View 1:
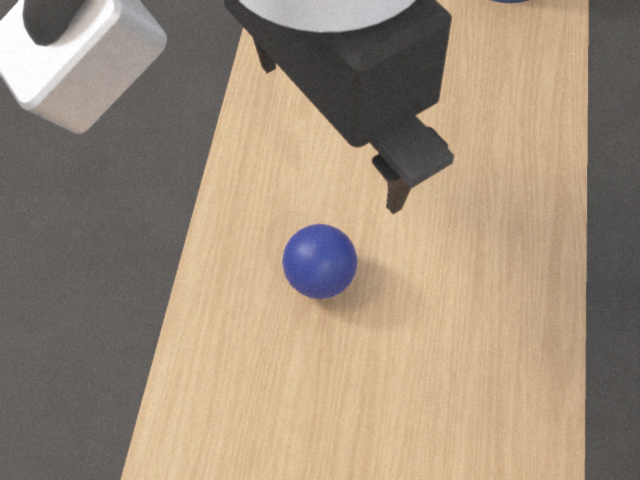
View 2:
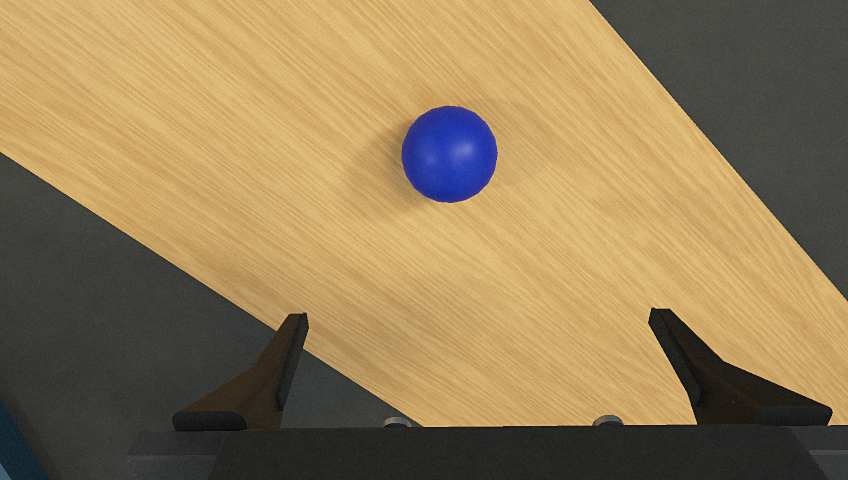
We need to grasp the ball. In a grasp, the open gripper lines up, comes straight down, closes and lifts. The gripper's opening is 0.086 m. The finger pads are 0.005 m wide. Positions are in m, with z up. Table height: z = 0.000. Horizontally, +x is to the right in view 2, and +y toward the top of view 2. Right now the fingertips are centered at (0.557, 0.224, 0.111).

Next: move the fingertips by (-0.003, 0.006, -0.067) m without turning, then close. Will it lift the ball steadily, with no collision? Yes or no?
No

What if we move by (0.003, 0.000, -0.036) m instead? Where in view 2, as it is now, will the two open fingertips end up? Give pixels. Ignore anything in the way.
(340, 247) and (617, 243)

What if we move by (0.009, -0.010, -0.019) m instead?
(355, 307) and (650, 303)

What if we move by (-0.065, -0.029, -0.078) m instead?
(195, 256) and (405, 252)

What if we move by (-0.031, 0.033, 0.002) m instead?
(149, 207) and (538, 200)
